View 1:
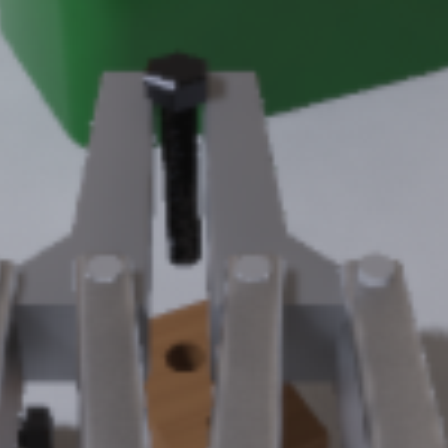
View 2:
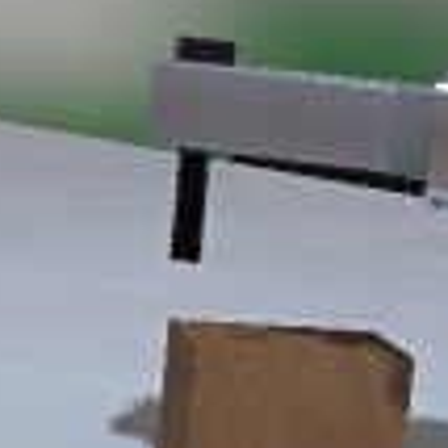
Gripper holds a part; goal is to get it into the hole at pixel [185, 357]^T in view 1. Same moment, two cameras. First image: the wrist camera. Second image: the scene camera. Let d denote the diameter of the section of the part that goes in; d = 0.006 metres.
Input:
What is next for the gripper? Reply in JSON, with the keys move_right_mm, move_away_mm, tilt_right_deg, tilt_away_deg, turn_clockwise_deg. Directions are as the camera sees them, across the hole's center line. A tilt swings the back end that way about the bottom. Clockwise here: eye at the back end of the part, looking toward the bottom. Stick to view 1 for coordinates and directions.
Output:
{"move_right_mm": -0.2, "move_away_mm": -12.6, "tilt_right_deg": 1, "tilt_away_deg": 0, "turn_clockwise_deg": 0}
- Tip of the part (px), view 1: (184, 257)
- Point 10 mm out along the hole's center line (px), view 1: (184, 314)
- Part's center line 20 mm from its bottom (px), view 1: (180, 161)
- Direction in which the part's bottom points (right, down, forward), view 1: [0.04, 0.83, 0.56]
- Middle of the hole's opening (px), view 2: (250, 337)
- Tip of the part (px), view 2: (184, 259)
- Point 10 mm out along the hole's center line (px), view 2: (256, 278)
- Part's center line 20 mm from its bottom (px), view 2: (196, 143)
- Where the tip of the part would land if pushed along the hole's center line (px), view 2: (178, 326)
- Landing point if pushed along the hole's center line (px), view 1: (185, 306)

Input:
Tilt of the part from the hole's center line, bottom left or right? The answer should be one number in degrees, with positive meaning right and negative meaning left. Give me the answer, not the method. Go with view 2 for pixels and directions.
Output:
0
